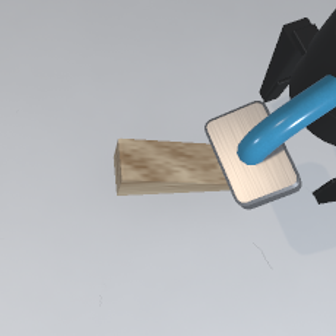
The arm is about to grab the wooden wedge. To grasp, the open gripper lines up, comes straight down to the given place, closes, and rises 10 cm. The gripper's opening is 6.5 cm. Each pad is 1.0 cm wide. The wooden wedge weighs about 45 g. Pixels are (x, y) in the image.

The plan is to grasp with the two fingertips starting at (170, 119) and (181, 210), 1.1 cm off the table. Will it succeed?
Yes
